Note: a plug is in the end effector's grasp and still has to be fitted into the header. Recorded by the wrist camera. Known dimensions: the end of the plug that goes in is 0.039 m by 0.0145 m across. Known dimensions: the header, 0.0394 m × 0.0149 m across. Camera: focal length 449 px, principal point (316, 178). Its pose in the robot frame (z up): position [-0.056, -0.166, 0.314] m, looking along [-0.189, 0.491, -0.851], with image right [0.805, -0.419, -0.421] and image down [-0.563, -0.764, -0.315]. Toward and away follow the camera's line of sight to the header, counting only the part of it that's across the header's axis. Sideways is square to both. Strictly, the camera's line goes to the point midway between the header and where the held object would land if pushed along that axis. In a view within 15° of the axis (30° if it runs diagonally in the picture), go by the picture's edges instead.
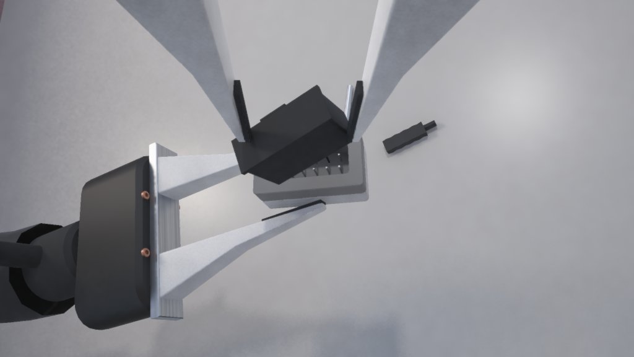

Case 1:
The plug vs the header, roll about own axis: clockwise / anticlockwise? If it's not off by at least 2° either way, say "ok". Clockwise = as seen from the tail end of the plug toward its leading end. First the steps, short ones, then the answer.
Across its leading end, its midline runs from (272, 171) to (350, 124)
Matched to the header, that would run from (270, 157) to (353, 139)
So it's rolled about 19° anticlockwise
So: Anticlockwise
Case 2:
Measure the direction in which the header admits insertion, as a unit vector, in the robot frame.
[-0.20, 0.10, -0.97]
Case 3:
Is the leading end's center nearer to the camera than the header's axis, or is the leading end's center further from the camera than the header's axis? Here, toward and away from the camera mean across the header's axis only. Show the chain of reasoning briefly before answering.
Leading end at (310, 148), header at (306, 162)
Gap along the axis ≈ 23.9 mm
Pushed straight in, it lands at (321, 169)
Its miss has a component of 14.0 px nearer to the camera
Scale that way ≈ 1.95 px/mm
Offset = 14.0 / 1.95 = 7.2 mm
So: Nearer
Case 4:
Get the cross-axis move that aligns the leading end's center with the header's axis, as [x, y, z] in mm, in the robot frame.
[-3.9, 7.1, 1.6]
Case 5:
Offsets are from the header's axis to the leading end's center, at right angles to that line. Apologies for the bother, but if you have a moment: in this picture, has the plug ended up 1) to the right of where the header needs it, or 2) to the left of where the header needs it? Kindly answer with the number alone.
1
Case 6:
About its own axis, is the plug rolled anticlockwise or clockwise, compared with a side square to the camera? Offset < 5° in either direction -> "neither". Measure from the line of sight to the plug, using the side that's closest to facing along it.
Clockwise
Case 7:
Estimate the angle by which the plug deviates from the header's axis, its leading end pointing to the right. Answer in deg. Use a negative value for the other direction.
17
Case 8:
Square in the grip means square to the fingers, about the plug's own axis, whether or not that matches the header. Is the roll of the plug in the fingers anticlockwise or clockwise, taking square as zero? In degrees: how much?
Anticlockwise, 21°
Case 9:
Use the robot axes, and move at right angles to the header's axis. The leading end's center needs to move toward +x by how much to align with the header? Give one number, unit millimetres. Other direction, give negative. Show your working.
Move to the right ≈ -4.1 mm, along [0.98, 0.01, -0.20]
Move further from the camera ≈ 7.2 mm, along [0.01, 0.99, 0.10]
x: -4.1 × 0.98 + 7.2 × 0.01 = -3.9 mm
So: -3.9
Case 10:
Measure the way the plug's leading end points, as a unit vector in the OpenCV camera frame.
[0.46, 0.22, 0.86]
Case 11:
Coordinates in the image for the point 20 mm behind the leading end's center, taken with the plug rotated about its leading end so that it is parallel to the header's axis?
(298, 126)
